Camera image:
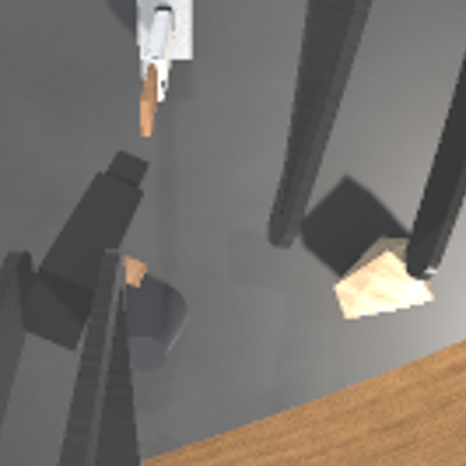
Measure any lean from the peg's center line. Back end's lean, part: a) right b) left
b
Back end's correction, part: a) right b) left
a
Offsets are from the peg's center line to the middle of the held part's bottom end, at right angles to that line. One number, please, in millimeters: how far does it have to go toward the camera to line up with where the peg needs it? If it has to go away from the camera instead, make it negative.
+7.7 mm
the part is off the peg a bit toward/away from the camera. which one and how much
away, 7.7 mm
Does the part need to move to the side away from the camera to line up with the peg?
No
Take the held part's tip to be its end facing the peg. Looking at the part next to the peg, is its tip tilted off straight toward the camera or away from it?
Its tip is tilted off away from the camera.
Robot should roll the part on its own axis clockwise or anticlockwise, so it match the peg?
anticlockwise
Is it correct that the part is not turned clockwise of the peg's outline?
No
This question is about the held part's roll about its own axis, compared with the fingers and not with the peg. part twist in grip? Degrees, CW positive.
+23°
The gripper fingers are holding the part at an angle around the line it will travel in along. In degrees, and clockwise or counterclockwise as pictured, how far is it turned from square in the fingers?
23 degrees, clockwise
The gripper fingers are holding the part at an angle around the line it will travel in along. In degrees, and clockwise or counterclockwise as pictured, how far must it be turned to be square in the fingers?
23 degrees, counterclockwise
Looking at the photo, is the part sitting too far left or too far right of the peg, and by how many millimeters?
Too far left, 2.2 mm
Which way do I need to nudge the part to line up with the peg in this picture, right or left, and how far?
Right, 2.2 mm
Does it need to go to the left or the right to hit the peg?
right
